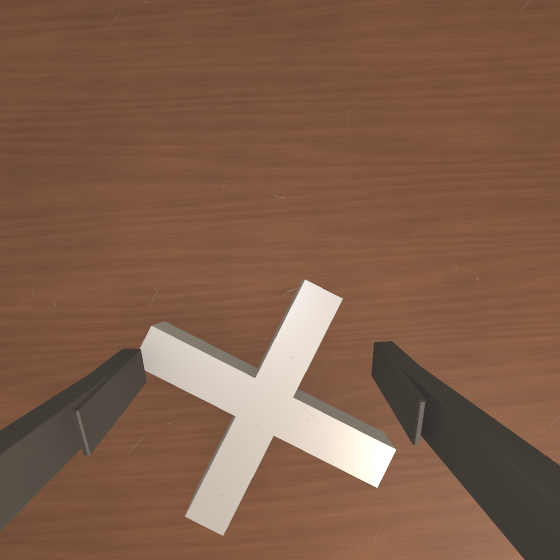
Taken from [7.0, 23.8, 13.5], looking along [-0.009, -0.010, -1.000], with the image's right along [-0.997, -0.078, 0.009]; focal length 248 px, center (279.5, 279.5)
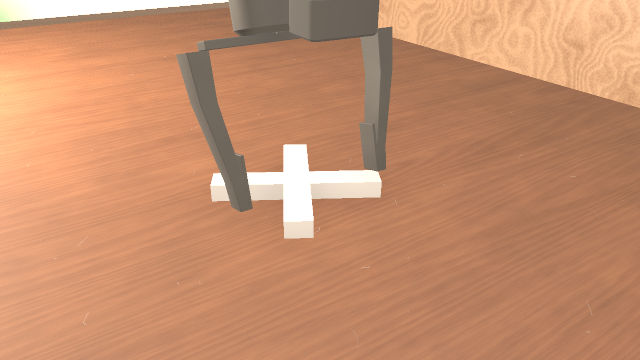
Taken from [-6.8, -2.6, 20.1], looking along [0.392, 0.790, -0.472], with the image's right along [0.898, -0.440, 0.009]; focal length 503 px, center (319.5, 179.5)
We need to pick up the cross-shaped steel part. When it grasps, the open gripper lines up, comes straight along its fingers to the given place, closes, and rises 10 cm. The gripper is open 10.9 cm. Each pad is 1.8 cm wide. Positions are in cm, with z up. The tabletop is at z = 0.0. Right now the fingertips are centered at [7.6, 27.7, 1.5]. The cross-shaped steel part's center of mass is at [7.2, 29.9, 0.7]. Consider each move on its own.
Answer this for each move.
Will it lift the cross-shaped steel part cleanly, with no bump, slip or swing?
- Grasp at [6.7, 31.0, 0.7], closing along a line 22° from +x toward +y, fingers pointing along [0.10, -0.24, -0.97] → Yes.
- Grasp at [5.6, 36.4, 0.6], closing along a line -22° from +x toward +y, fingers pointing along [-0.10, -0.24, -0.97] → No.
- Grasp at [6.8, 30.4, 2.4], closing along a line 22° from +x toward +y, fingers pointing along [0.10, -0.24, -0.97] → No.
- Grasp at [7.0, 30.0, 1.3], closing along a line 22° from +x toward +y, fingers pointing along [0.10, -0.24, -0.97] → No.
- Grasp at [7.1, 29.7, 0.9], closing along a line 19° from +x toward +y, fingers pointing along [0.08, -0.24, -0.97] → Yes.
